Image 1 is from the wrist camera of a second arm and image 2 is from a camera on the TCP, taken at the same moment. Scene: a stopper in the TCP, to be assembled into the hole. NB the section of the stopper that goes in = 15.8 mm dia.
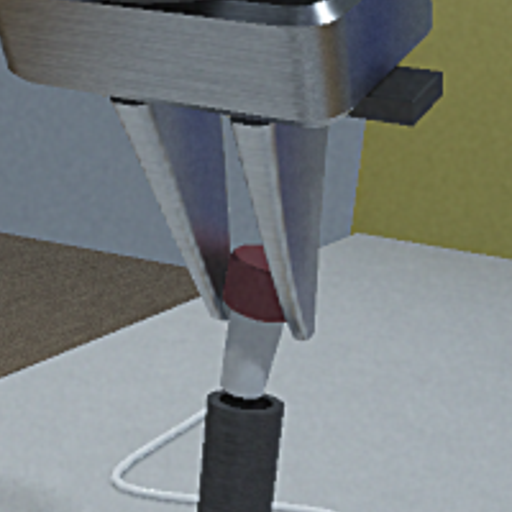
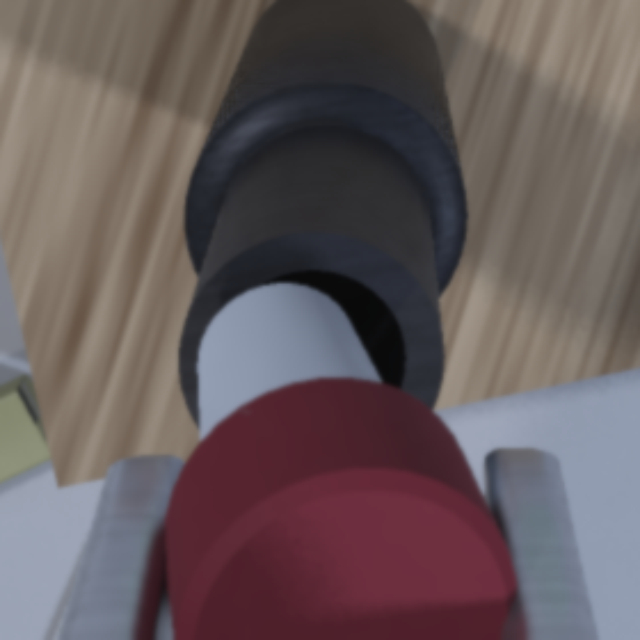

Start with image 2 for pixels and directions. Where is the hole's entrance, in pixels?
[312, 360]
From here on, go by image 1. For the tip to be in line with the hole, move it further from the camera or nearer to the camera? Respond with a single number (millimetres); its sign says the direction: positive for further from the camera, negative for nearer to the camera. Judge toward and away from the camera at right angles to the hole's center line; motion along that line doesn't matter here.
-2.8
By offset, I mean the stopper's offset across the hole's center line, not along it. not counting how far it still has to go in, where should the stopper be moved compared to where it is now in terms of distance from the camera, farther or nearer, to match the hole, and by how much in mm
nearer, 2.8 mm
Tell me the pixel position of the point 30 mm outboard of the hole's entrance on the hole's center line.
[256, 301]
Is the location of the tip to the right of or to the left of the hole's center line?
Left
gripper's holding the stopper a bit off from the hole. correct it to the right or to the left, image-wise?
to the right
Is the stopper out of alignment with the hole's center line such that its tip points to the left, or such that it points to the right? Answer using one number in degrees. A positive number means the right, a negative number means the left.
-6
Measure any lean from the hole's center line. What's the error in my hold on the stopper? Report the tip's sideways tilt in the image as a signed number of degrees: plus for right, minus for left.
-6°
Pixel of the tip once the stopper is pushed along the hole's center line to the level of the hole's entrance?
[240, 397]
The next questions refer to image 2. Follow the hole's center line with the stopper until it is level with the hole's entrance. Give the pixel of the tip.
[280, 343]
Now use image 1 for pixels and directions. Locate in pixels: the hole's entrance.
[245, 401]
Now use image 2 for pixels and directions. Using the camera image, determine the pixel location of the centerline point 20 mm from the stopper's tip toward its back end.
[309, 474]
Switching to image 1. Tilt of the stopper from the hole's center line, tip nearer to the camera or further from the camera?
Further
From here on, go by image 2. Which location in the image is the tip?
[277, 357]
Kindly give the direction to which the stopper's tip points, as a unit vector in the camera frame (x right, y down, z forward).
[-0.25, -0.20, 0.95]
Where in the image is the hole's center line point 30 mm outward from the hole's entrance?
[296, 517]
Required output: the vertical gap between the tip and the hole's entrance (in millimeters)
3.4
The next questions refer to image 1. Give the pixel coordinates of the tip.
[241, 387]
